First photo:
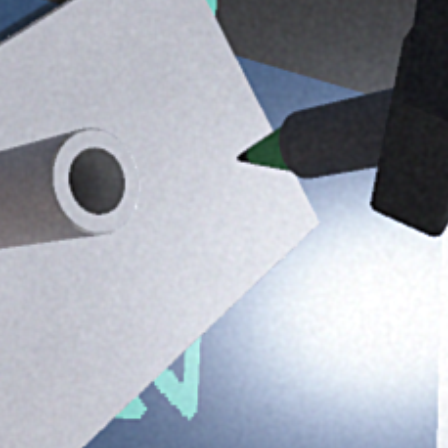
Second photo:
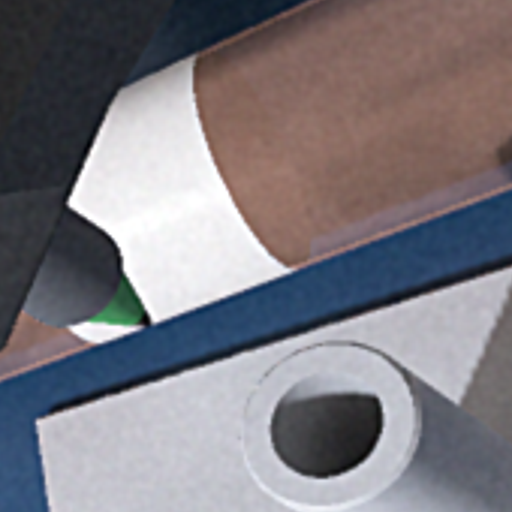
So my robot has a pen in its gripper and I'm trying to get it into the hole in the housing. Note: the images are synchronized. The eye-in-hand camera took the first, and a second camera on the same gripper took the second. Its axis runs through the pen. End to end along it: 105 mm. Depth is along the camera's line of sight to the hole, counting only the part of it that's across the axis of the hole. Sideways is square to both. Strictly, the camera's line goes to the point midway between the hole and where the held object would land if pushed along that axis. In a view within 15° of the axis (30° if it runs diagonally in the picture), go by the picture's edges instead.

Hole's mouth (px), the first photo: (97, 181)
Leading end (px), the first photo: (239, 158)
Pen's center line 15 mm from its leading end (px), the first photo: (332, 139)
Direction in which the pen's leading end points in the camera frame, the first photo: [-0.63, 0.06, 0.77]
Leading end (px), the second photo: (147, 322)
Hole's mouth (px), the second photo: (325, 424)
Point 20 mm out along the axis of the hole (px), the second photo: (213, 356)
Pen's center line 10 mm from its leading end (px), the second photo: (77, 279)
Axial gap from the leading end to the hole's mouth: 28.8 mm
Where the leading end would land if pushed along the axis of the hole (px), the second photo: (316, 425)
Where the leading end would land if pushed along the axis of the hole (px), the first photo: (99, 186)
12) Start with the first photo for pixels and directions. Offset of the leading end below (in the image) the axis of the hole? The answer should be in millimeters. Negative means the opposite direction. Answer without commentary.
0.7
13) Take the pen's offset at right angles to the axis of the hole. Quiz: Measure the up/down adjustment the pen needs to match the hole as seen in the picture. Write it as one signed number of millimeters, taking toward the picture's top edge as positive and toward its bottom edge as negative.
+0.7 mm
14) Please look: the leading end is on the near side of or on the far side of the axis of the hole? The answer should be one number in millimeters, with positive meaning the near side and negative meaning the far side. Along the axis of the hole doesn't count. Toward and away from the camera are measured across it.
-0.1
